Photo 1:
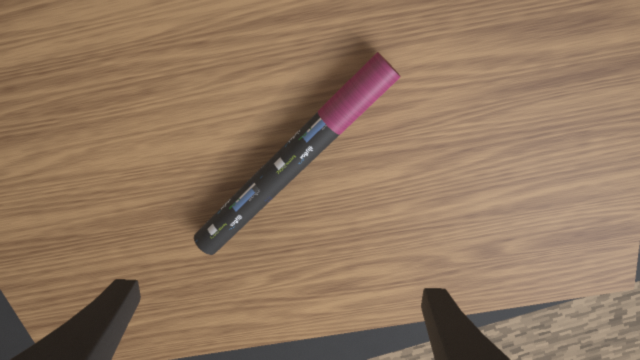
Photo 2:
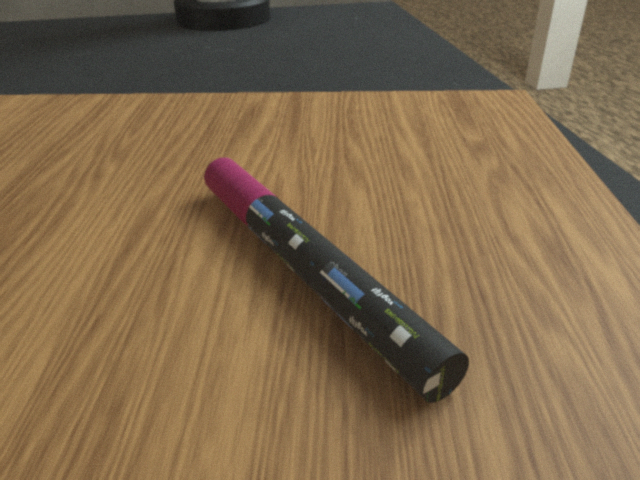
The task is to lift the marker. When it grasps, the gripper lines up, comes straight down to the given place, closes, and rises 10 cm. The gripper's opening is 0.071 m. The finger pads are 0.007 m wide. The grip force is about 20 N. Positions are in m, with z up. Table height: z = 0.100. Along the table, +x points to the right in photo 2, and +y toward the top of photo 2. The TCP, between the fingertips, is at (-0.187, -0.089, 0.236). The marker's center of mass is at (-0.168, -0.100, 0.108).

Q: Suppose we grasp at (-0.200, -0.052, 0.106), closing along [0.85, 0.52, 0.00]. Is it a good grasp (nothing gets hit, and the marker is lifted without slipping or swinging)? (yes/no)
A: yes
